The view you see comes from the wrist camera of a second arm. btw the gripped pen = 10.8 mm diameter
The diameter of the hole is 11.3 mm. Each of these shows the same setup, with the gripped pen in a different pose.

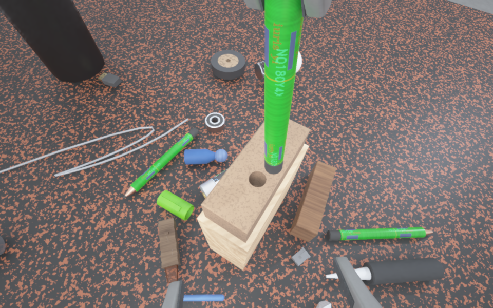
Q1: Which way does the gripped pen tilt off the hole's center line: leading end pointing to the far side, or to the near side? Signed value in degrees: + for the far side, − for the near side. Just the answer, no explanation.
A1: 3

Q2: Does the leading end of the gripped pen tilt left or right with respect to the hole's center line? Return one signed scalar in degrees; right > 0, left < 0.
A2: 6

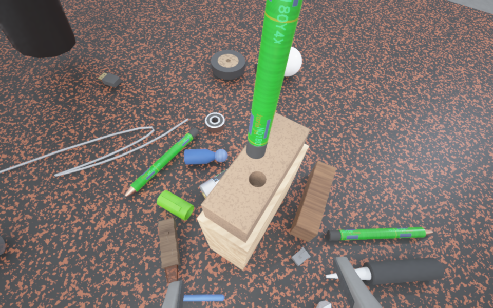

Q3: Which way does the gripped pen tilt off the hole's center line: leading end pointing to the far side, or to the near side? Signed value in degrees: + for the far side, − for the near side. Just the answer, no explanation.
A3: -5

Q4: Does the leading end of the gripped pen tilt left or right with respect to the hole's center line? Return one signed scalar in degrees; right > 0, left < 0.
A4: -2

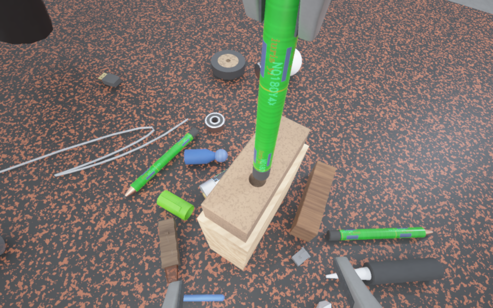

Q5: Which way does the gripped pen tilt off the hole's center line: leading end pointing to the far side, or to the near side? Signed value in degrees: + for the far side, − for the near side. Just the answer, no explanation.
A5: -1

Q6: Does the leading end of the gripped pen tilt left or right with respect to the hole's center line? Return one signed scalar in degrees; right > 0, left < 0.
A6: 2
